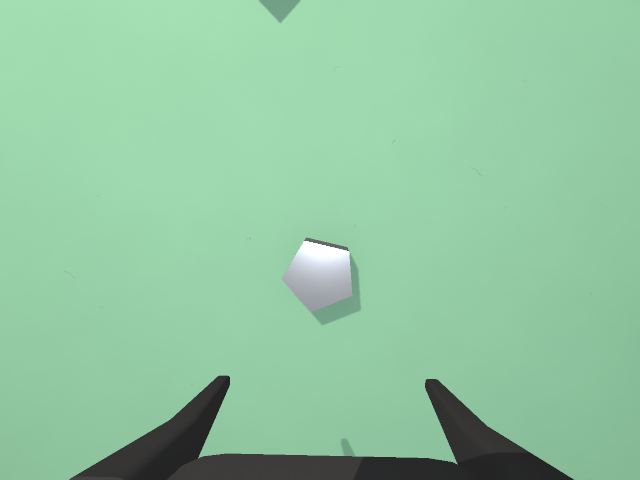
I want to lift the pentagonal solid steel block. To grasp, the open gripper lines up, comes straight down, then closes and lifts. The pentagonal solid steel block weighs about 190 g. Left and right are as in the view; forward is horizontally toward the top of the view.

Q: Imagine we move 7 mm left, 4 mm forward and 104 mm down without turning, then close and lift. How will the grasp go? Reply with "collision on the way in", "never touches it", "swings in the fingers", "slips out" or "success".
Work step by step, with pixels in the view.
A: Open fingertips: [267, 284] and [365, 285]
Their height above the table: 5 mm
Way in: clear.
The fingers overlap it by 12 mm from their tips.
Width at the pads: 40 mm
Once gripped, the pads press on it about 20° from head-on.
Weight: about 190 g
Center of mass: [319, 272], 9 mm horizontally from the middle of where it's gripped
The pads can hold that.
Answer: success

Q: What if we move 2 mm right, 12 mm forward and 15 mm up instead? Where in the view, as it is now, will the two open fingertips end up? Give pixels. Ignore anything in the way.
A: [219, 373] and [452, 377]

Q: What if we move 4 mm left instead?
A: [217, 380] and [412, 383]

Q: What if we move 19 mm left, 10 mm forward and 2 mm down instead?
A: [176, 348] and [368, 351]

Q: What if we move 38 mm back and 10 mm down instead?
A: [241, 455] and [412, 459]

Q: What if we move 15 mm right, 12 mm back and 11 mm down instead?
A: [279, 393] and [454, 396]

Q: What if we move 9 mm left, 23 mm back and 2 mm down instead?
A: [209, 438] and [395, 442]

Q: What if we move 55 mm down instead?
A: [263, 318] and [391, 319]

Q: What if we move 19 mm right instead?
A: [286, 381] and [483, 384]
